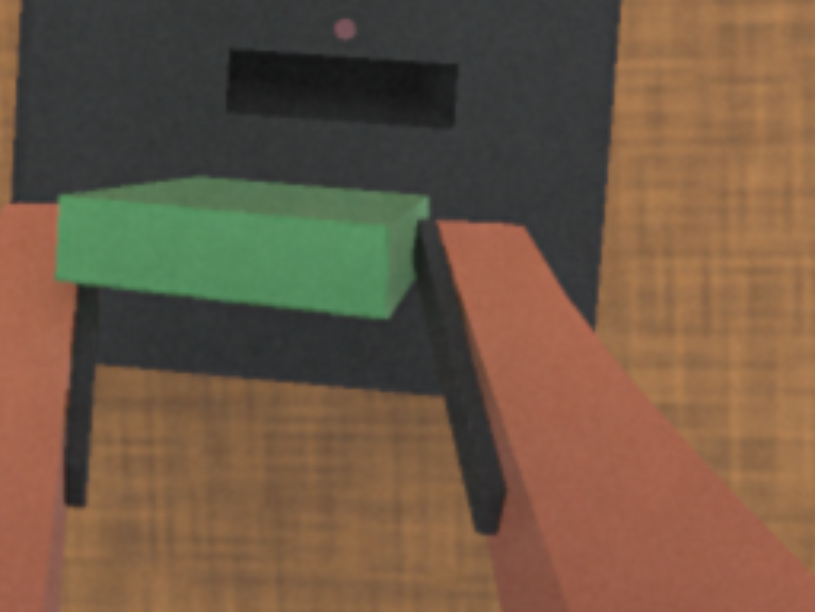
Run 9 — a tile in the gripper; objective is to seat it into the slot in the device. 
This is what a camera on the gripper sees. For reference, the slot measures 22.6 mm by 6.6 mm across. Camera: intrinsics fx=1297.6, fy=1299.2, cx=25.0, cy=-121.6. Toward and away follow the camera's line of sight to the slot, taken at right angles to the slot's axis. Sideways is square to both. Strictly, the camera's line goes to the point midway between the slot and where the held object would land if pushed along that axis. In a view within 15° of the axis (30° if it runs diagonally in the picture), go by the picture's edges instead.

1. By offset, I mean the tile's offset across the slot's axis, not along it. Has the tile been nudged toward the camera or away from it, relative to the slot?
Away from it
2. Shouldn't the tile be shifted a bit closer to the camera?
Yes
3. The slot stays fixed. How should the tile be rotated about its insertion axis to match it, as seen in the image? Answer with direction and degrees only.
clockwise 2 degrees
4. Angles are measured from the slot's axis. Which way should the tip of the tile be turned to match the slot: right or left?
Left
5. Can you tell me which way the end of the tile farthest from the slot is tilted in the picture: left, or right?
Left
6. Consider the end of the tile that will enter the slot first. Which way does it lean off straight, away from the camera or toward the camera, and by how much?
Away from the camera, 19°
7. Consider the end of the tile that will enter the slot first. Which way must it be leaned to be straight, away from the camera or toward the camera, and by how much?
Toward the camera, 19°
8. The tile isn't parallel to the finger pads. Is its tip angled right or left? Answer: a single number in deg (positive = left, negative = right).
-15
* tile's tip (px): x=309, y=216
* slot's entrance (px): x=340, y=88
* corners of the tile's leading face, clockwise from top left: x=198, y=176, x=428, y=195, x=428, y=258, x=196, y=235
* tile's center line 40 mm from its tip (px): x=222, y=251
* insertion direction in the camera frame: [0.10, -0.06, 0.99]
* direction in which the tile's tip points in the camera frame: [0.35, 0.18, 0.92]
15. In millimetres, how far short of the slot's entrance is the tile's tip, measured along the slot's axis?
Can't tell exactly from nearly end-on: about 0 to 13 mm. A look from the side would help.
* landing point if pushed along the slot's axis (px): x=299, y=190
